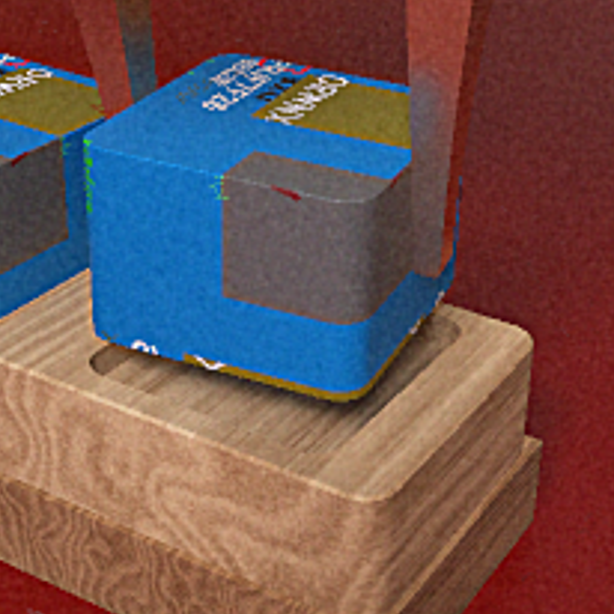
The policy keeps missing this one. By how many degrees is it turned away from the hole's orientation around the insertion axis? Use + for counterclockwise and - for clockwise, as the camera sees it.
8°
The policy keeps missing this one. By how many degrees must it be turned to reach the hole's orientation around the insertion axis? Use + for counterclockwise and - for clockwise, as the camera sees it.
-8°
